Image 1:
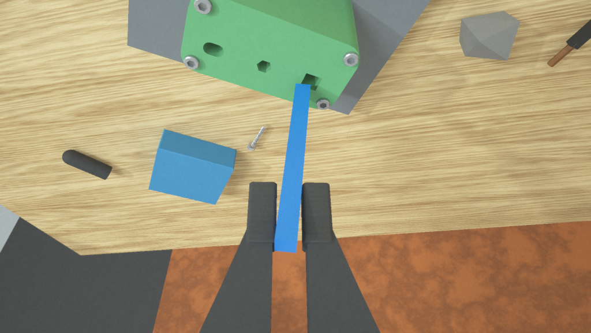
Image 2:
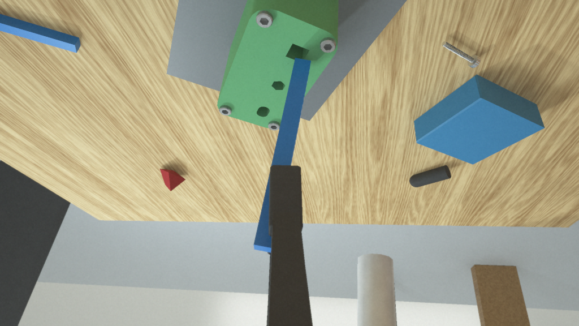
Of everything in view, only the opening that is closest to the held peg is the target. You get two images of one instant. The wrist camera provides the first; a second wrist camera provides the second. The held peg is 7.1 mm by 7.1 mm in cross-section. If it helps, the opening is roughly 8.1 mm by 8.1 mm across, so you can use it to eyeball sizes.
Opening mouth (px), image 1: [310, 82]
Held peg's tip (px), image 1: [302, 90]
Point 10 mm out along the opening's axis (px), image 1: [311, 96]
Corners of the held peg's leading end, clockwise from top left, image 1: [295, 83], [310, 84], [309, 97], [294, 95]
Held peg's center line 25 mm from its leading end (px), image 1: [298, 124]
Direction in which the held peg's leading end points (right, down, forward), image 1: [0.08, -0.73, 0.68]
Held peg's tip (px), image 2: [302, 64]
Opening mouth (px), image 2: [297, 53]
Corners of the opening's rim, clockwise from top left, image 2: [292, 43], [309, 50], [301, 62], [285, 56]
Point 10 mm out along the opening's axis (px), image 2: [295, 69]
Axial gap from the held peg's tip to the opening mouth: 2.8 mm
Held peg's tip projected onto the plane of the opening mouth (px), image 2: [302, 60]
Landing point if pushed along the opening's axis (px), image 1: [302, 86]
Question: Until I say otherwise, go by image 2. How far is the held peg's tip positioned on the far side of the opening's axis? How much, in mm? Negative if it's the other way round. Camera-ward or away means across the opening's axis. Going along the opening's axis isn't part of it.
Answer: 3.8
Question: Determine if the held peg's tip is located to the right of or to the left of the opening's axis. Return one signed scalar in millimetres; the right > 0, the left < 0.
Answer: 2.7
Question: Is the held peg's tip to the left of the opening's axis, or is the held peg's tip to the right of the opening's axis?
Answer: Right
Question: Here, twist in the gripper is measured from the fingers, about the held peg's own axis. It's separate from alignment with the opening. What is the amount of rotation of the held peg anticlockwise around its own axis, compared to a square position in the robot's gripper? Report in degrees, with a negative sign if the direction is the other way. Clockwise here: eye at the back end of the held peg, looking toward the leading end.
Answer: 0
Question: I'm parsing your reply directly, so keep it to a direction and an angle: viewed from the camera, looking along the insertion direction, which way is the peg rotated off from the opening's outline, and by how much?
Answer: counterclockwise 19°
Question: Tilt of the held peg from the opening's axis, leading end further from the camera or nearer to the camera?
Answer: Nearer
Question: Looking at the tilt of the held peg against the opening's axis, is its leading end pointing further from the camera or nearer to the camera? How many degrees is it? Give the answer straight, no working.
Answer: Nearer, 4°
